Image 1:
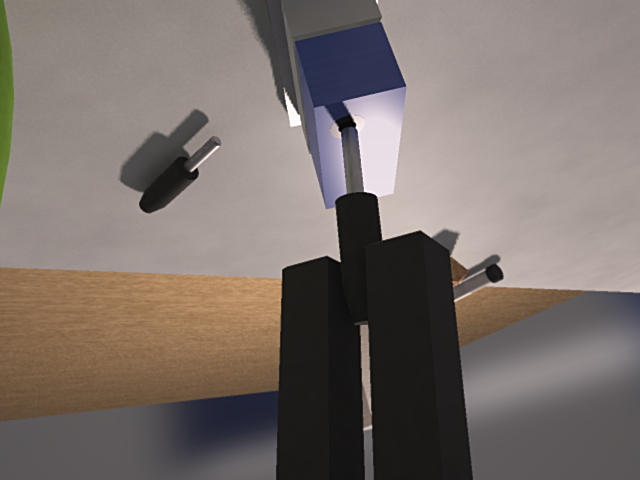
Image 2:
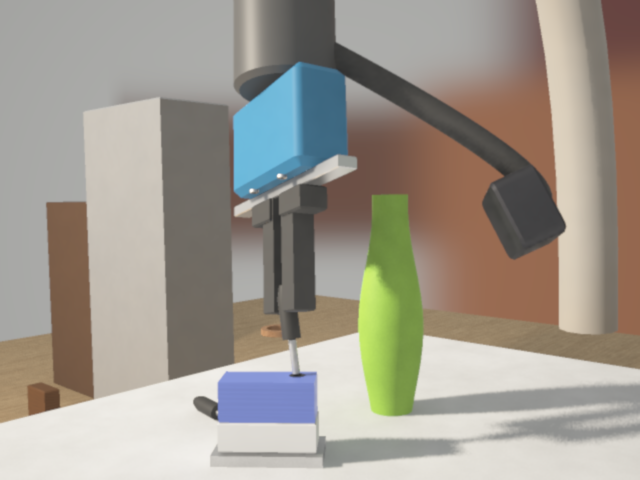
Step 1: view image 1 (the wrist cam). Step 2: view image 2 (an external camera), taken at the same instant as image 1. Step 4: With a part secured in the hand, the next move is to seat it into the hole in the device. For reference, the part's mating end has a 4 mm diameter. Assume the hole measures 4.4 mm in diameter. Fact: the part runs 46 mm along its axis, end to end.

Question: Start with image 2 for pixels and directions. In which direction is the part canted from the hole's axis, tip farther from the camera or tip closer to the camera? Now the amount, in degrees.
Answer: 10° closer
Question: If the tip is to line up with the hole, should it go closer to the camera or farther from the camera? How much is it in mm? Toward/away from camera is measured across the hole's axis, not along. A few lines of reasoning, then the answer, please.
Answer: Image 2: tip at (296, 374), hole at (297, 375)
Image 1: tip at (349, 129), hole at (347, 126)
Let g be the gap along the axis, d the offset away from image 2's camera, and s the offset to the right in image 2
s ≈ -0.5 mm
In image 2 it looks 0.4 mm out along the axis: 0.96 g + 0.26 d = 0.4
In image 1 it looks 0.2 mm across the axis (right is positive): -1.0 d + 0.06 s = 0.2
Solving: g = 0.5 mm, d = -0.2 mm
Answer: 0.2 mm farther
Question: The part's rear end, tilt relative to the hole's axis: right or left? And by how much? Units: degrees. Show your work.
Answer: Tip at (296, 374)
30 mm back along its center line: (288, 315)
If it were straight, that would be at (295, 315)
The difference has a component of 6.6 px left
At about 1.97 px/mm, that's 6.6 / 1.97 = 3.4 mm
Its rear end leans asin(3.4 / 30) = 7° that way, so its tip points right
Answer: 7° left
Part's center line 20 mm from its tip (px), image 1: (357, 208)
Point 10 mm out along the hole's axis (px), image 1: (358, 161)
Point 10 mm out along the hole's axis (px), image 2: (297, 355)
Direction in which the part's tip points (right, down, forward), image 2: [0.13, 0.99, -0.10]
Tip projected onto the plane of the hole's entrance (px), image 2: (296, 375)
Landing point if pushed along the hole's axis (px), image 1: (348, 127)
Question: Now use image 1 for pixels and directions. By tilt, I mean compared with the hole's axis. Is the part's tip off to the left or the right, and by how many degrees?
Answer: The right, 10°
